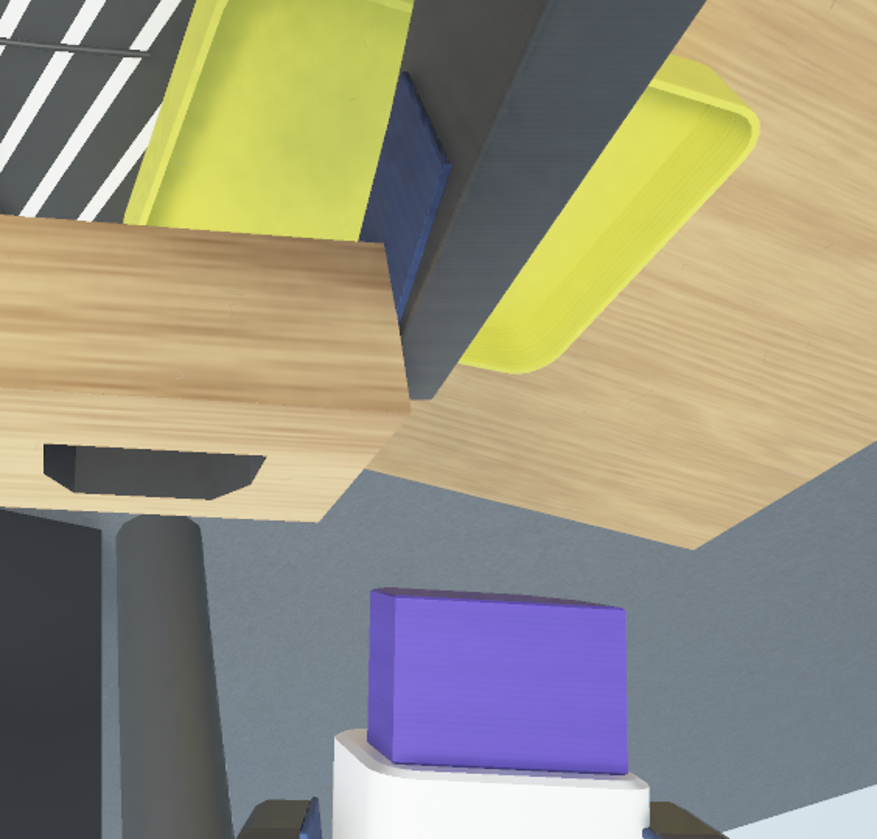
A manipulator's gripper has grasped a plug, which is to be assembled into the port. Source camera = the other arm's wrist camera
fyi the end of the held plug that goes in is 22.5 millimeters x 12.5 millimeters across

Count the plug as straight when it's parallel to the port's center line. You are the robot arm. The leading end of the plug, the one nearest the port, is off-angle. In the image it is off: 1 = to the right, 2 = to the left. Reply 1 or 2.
1
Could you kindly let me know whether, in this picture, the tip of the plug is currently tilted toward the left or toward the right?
The tip is tilted toward the right.
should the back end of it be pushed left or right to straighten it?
right
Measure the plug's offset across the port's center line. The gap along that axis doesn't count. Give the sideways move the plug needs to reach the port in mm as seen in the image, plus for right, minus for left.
-33 mm
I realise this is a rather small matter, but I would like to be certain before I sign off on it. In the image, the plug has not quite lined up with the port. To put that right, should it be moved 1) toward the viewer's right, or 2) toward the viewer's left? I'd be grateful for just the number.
2
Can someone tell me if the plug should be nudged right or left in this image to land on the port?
It should be nudged left.
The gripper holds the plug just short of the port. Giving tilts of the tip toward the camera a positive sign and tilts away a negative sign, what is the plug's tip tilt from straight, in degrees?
+19°
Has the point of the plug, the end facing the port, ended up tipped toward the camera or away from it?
Toward the camera
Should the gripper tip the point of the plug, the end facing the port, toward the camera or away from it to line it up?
Away from it
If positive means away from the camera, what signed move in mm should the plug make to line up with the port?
-9 mm
